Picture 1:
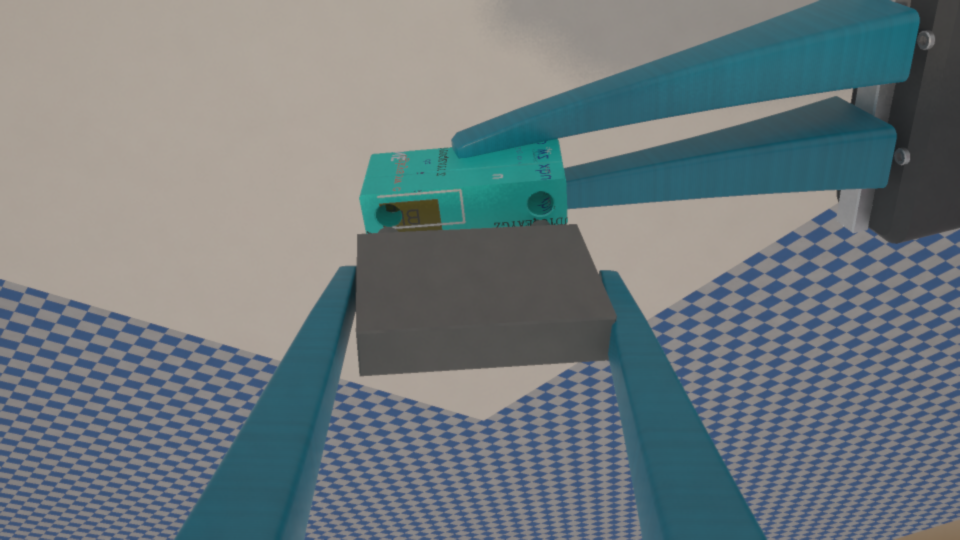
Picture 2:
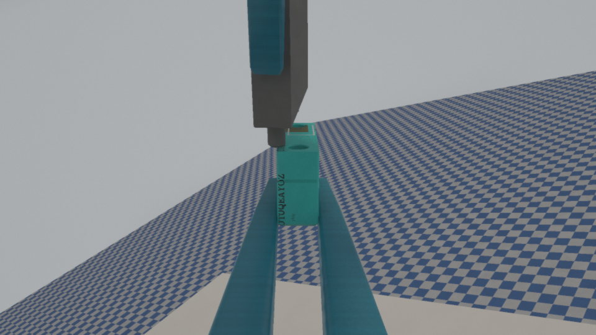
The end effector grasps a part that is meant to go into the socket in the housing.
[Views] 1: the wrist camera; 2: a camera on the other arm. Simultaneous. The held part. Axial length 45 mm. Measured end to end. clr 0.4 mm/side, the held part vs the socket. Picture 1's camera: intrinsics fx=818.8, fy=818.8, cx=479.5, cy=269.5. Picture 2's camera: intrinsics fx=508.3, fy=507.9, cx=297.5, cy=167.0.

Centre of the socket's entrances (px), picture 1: (464, 210)
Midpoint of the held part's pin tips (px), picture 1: (464, 232)
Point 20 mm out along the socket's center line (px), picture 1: (462, 254)
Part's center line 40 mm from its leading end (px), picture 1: (485, 332)
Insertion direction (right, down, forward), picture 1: [0.01, -0.55, 0.83]
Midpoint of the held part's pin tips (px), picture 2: (284, 127)
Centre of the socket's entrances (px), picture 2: (297, 135)
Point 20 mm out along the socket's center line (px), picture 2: (297, 76)
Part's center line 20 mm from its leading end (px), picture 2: (283, 69)
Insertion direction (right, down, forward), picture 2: [0.00, 0.97, 0.26]
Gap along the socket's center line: 2.7 mm
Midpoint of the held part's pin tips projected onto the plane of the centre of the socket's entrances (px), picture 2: (284, 135)
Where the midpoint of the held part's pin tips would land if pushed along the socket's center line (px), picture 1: (465, 226)

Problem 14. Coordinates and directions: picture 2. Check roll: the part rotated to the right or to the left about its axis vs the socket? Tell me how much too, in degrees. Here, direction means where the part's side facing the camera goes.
Left, 6°

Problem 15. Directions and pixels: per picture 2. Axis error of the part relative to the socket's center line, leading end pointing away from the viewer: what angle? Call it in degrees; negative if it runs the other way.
7

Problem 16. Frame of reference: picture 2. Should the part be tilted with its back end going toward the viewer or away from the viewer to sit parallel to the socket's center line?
Away

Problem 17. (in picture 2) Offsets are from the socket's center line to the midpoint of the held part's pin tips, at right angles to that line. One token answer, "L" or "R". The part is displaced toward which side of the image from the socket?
L

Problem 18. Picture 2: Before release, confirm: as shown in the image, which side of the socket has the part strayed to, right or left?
Left
